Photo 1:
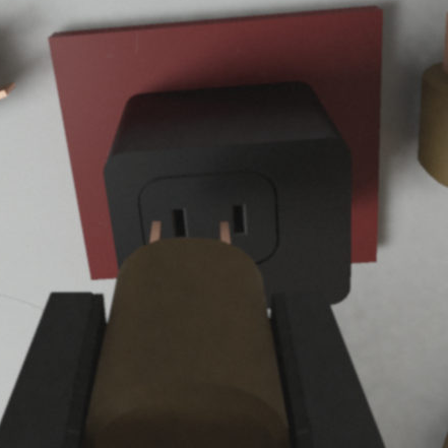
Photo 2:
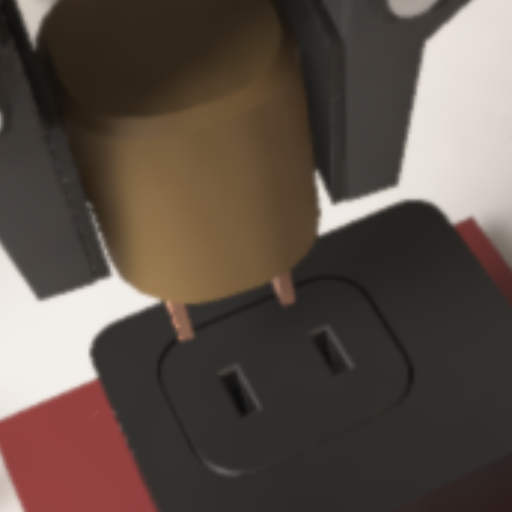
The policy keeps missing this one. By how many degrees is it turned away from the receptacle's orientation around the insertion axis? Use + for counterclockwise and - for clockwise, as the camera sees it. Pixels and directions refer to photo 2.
-5°

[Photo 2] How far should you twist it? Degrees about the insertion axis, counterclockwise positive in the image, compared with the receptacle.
+5

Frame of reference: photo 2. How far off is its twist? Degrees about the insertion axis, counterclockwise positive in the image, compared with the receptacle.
-5

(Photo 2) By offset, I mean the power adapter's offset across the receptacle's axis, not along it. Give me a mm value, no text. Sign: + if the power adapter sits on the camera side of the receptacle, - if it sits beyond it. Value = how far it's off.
-4.1

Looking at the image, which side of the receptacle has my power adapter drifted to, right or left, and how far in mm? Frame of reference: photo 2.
Left, 4.6 mm

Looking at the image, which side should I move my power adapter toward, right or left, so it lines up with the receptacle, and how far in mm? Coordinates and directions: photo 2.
Right, 4.6 mm

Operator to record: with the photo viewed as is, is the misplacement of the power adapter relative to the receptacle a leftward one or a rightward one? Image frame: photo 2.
Leftward
